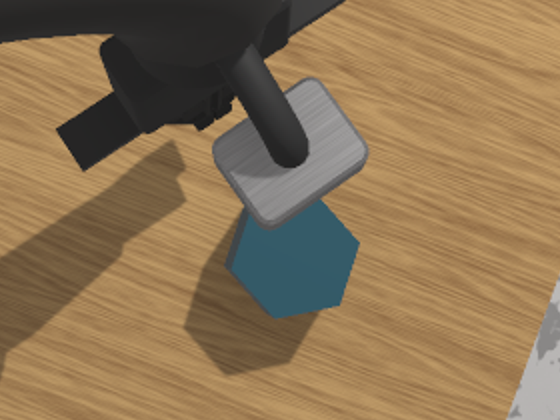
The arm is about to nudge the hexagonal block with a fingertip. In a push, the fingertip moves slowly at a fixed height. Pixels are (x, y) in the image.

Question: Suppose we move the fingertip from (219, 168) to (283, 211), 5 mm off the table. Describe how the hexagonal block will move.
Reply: It slides, and turns clockwise by about 10° (seen from above).
